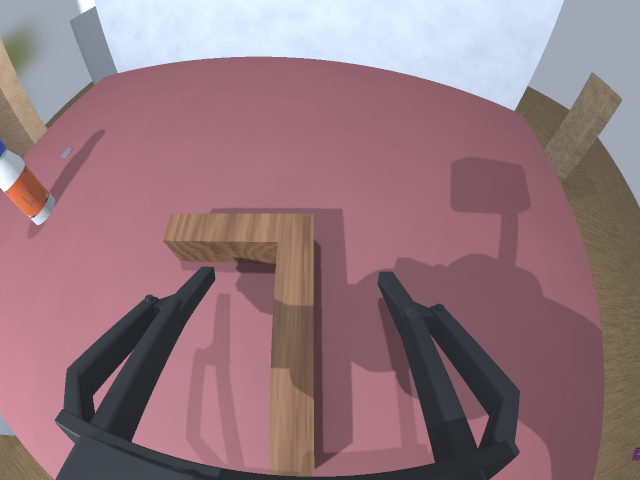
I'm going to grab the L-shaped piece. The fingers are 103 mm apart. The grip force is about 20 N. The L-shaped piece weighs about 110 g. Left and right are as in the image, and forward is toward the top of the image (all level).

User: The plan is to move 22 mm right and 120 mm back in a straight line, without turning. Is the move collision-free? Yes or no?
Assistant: Yes
